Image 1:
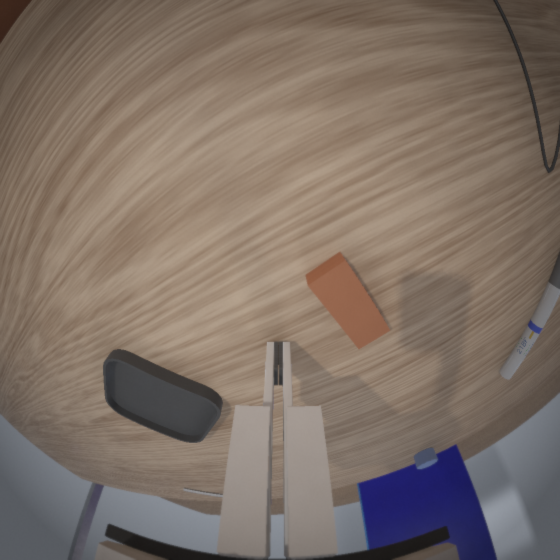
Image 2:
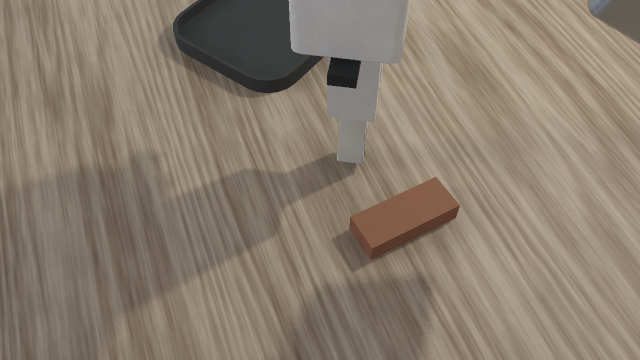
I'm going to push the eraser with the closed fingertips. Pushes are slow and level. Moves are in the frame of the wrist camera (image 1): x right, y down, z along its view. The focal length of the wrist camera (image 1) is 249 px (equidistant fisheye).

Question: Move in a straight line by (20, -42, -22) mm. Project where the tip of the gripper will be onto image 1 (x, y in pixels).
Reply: (320, 275)

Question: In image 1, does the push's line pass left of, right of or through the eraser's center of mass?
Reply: Left of it

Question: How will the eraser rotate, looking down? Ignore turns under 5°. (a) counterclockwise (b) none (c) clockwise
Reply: c
